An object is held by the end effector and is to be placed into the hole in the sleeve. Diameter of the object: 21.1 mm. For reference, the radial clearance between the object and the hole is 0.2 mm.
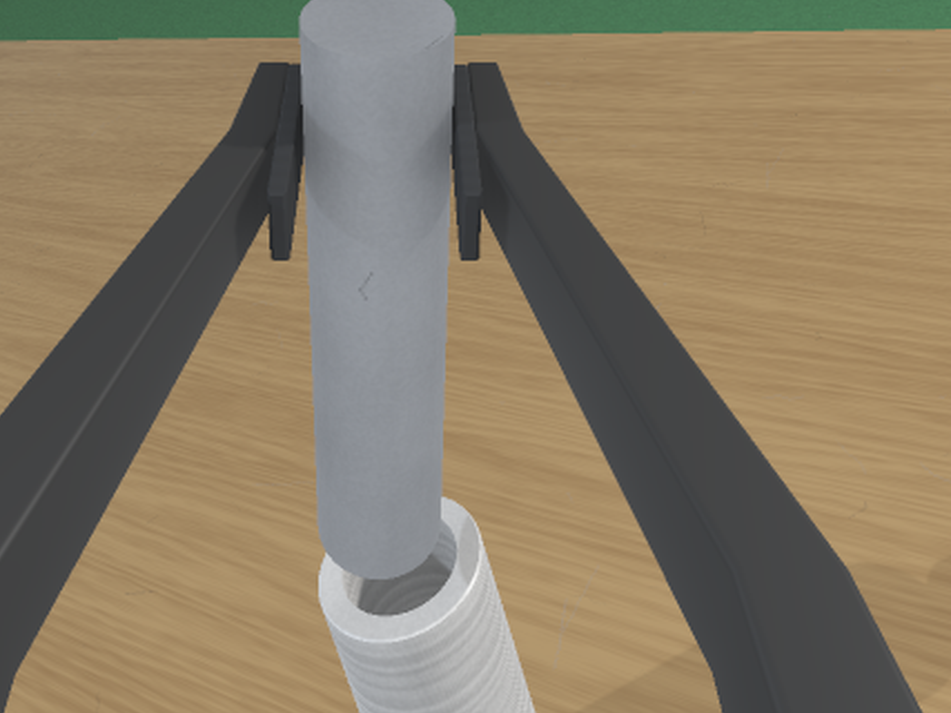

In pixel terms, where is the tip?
(379, 519)
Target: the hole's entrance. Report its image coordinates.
(399, 560)
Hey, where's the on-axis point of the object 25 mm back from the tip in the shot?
(378, 412)
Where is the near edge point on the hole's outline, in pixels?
(415, 608)
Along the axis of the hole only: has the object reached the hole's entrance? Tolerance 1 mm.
No
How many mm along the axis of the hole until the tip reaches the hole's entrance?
14 mm
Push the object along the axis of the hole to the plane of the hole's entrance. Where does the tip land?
(401, 584)
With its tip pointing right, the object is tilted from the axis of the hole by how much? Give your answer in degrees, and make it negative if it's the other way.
-12
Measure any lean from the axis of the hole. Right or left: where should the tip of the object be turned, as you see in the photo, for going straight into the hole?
right
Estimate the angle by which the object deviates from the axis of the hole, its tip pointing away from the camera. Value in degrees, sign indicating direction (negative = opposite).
13
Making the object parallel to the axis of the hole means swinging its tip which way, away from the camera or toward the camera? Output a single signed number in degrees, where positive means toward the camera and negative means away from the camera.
13
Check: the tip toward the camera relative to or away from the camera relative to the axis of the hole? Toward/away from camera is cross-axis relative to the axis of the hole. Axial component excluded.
Toward
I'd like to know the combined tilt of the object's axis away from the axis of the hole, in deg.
18
